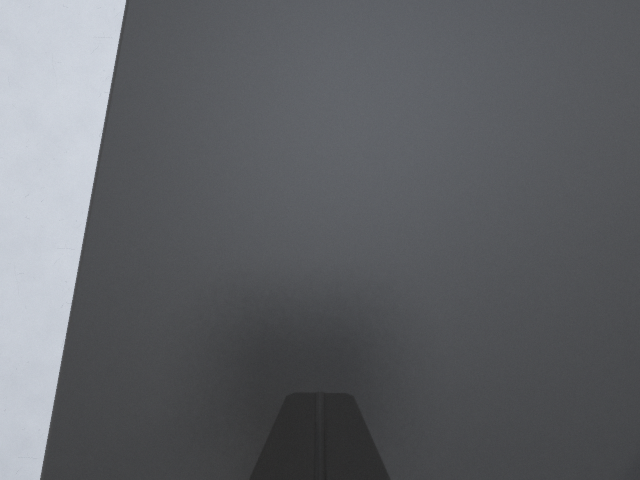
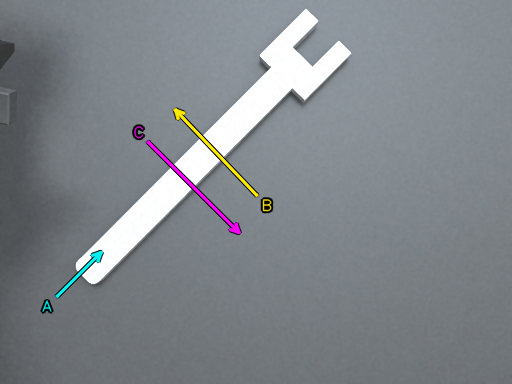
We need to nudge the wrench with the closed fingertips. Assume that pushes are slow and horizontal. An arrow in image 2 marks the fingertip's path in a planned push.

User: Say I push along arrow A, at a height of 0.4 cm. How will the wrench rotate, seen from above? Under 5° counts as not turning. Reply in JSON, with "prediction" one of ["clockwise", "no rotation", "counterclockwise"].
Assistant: {"prediction": "no rotation"}

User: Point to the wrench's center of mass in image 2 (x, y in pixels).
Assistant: [218, 142]
